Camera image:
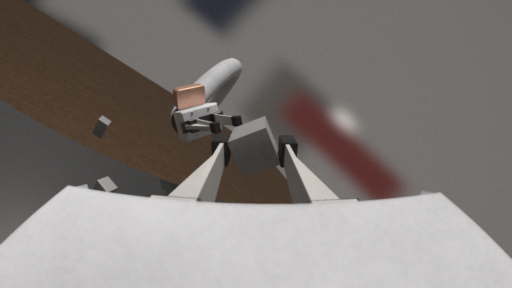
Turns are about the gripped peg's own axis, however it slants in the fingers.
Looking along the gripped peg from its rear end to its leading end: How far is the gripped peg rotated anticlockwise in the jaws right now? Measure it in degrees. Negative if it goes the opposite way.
23.2
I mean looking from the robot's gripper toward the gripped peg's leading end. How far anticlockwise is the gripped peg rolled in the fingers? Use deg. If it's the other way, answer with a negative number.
23.2
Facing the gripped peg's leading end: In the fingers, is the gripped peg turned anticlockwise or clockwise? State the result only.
Clockwise
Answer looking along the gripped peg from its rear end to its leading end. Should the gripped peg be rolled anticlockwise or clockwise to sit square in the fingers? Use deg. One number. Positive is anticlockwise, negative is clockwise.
-23.2
